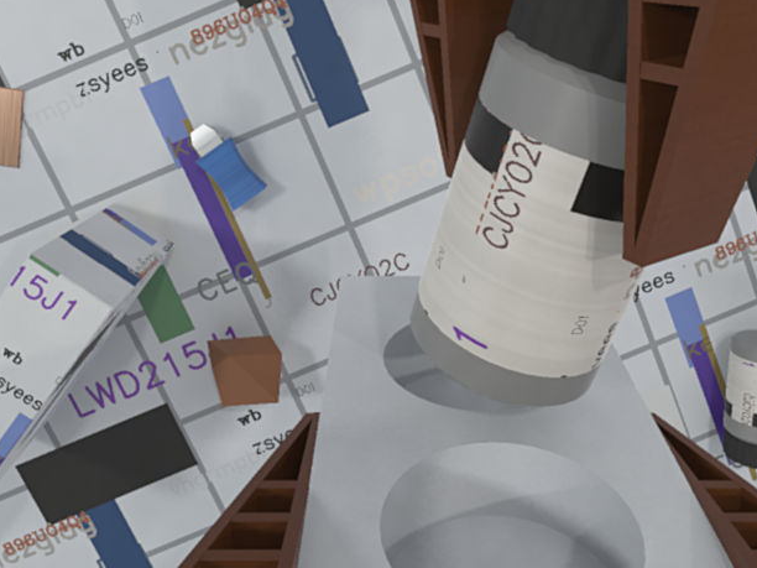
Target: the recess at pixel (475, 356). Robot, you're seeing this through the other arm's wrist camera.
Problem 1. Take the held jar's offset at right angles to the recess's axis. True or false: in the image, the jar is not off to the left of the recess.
True
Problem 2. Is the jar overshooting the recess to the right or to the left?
right
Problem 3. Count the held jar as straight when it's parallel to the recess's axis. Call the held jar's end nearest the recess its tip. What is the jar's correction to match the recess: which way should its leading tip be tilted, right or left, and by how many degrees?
Right, 15 degrees
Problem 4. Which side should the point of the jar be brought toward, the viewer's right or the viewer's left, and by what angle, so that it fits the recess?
The viewer's right, 15°
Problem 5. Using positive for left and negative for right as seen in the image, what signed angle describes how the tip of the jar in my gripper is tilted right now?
15°
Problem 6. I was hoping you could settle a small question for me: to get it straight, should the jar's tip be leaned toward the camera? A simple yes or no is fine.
Yes
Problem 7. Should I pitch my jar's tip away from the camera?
No.
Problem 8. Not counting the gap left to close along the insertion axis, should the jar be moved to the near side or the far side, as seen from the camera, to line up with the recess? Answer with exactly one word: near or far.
far
